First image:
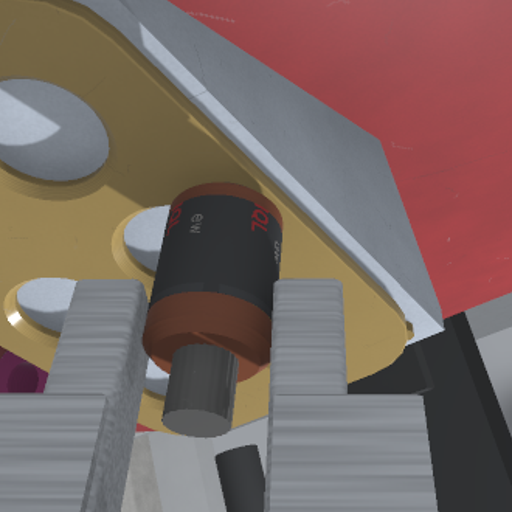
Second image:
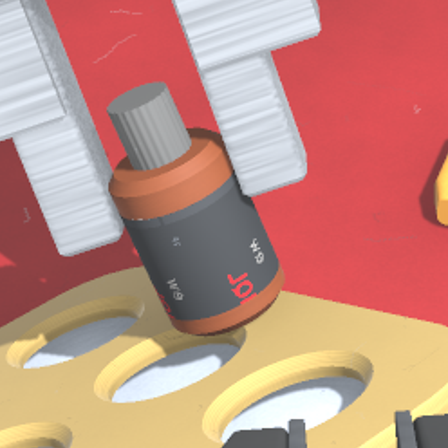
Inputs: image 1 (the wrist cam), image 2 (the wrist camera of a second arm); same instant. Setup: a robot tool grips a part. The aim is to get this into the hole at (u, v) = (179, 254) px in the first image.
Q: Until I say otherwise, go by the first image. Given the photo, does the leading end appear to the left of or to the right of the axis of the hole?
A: right
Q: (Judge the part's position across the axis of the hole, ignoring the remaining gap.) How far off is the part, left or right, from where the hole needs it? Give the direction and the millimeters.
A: 8.9 mm right
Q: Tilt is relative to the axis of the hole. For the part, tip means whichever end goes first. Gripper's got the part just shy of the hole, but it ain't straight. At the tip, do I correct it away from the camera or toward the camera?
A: Away
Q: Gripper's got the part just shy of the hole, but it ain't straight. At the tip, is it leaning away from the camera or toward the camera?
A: Toward
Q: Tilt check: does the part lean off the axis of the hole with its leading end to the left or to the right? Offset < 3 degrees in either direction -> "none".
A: none
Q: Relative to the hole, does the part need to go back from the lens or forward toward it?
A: Back from the lens, 15.7 mm.
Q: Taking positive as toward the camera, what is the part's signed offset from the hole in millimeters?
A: +15.7 mm
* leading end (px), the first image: [227, 214]
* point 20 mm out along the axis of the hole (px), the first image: [166, 326]
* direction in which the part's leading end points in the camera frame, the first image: [0.05, -0.79, 0.61]
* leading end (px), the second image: [231, 306]
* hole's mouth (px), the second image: [170, 359]
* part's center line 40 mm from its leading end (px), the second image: [149, 126]
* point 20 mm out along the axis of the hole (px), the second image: [132, 263]
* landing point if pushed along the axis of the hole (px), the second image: [233, 312]
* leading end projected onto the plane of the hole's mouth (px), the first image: [227, 209]
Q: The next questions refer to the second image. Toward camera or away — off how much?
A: 11.0 mm away from the camera.
